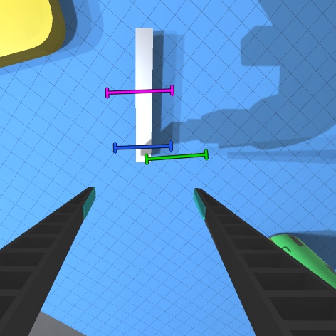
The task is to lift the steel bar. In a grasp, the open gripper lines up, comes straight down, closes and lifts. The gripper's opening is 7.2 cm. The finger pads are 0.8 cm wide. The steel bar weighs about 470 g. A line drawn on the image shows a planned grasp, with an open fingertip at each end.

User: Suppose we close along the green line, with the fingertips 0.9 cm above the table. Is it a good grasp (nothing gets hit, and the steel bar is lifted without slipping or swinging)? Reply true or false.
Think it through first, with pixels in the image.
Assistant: Open fingertips: (146, 159) and (206, 154)
Way in: a finger hits the steel bar at (145, 162).
Answer: false
